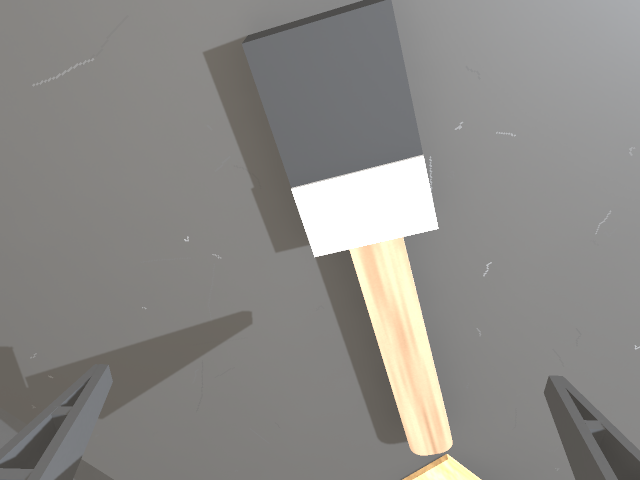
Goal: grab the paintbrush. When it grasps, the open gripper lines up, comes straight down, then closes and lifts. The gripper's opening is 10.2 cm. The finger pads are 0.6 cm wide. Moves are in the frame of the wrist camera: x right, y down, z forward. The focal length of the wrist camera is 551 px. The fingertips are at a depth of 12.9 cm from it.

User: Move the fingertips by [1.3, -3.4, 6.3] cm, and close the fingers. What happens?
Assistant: It's held firmly, and lifts cleanly.
